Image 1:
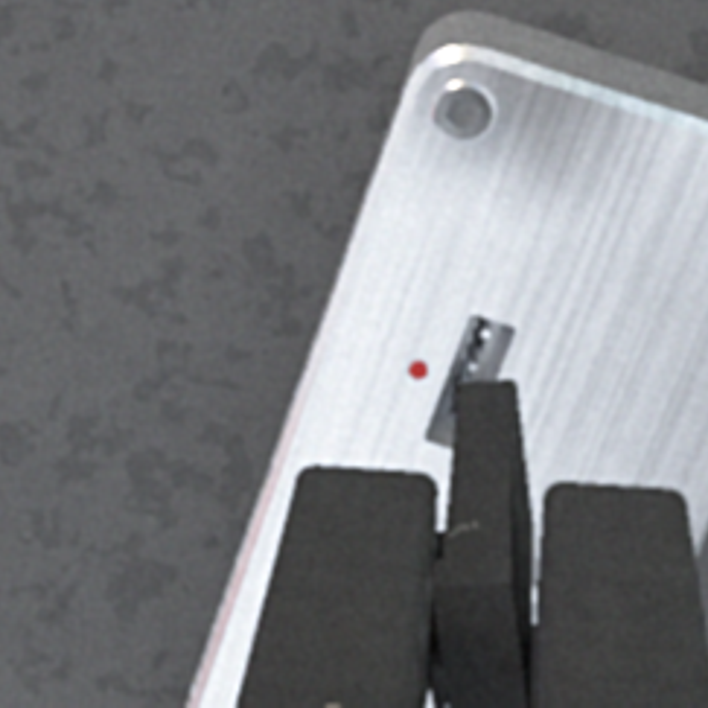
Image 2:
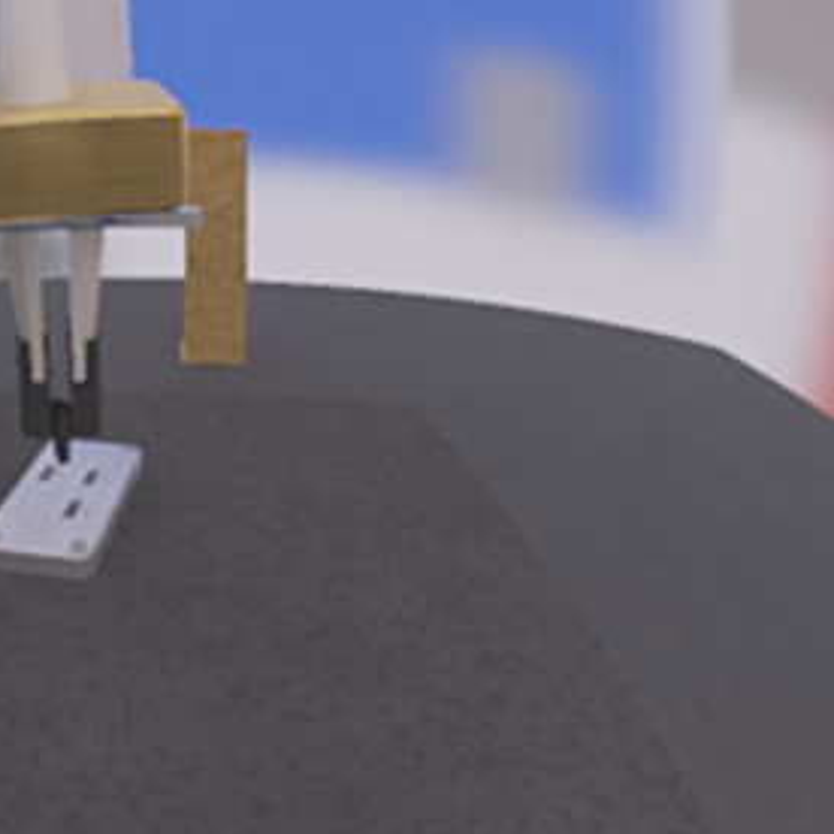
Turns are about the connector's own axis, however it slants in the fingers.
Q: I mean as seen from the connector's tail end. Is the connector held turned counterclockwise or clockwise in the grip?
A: Counterclockwise

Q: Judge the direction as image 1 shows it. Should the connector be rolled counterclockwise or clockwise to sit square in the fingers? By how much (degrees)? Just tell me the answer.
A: Clockwise, 9°

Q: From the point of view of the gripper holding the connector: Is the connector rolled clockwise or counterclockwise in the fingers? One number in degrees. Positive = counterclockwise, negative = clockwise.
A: 9

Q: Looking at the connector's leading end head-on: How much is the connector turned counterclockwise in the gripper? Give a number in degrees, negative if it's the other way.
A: -9
